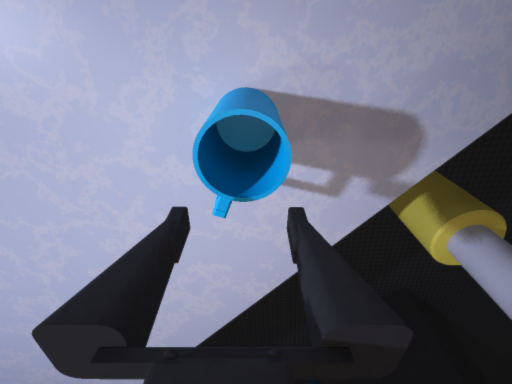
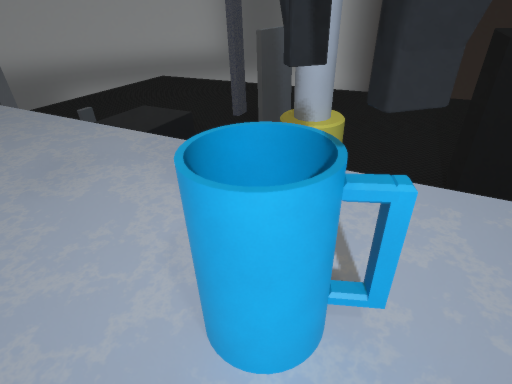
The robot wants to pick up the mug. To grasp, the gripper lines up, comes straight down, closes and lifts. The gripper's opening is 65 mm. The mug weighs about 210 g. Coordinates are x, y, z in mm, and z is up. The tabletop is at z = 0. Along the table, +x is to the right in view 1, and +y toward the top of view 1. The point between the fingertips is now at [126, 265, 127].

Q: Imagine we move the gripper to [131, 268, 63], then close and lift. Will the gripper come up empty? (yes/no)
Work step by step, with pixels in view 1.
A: Open fingertips: [210, 172] and [284, 173]
Their height above the table: 63 mm
Way in: clear.
The fingers overlap it by 39 mm from their tips.
Width at the pads: 44 mm
Once gripped, the pads press on it head-on.
Weight: about 210 g
Center of mass: [242, 142], 23 mm horizontally from the middle of where it's gripped
The pads can hold that.
Answer: no
